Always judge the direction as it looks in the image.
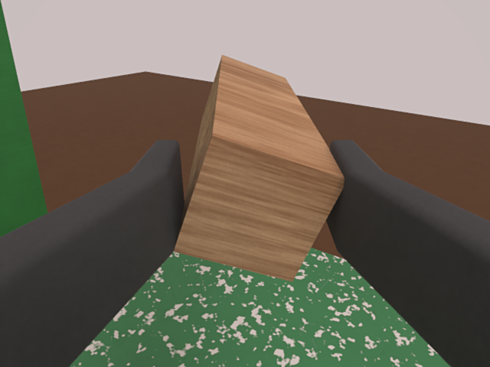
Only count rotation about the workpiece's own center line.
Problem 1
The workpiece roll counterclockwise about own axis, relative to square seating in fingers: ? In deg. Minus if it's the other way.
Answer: -20
